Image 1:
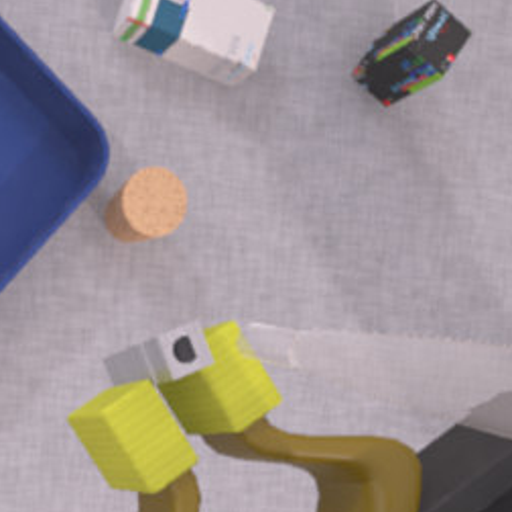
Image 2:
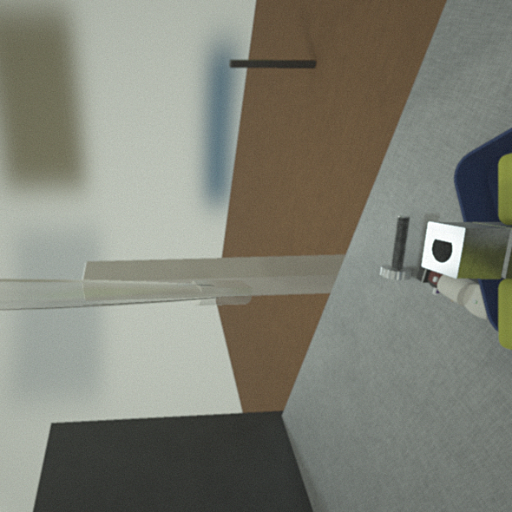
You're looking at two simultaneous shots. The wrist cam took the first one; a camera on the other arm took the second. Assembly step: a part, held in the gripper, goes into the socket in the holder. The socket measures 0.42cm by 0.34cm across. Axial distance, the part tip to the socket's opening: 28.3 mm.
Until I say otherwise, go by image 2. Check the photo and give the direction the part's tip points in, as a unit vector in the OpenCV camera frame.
[0.94, 0.03, 0.34]
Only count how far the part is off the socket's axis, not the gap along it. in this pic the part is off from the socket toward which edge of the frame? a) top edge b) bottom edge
b
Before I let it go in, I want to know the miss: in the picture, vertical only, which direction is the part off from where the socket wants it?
Down
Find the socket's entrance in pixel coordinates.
(441, 248)
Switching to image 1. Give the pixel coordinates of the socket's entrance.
(185, 349)
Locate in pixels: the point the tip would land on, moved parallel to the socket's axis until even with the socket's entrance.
(151, 372)
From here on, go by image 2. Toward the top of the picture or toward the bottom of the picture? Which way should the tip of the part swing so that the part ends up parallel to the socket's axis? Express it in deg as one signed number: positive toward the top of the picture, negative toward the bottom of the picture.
0
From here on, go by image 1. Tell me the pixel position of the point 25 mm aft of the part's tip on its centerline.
(449, 380)
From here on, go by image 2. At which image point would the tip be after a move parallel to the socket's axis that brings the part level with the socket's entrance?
(440, 292)
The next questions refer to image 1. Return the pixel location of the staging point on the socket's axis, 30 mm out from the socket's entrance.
(302, 308)
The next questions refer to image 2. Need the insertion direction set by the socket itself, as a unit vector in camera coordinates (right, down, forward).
[1.00, 0.01, -0.02]
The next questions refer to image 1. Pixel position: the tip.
(250, 340)
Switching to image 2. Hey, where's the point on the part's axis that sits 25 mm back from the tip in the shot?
(69, 292)
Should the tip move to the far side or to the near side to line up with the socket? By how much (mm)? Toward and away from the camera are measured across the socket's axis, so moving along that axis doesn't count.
Near side, 0.5 mm
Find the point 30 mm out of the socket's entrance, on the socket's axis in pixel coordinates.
(233, 247)
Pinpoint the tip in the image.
(245, 290)
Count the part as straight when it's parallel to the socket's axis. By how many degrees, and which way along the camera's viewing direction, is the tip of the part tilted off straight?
21° away from the camera
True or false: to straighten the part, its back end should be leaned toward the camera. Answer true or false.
false
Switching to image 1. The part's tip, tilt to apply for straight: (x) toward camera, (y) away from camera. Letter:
y
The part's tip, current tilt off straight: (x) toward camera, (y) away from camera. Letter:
x
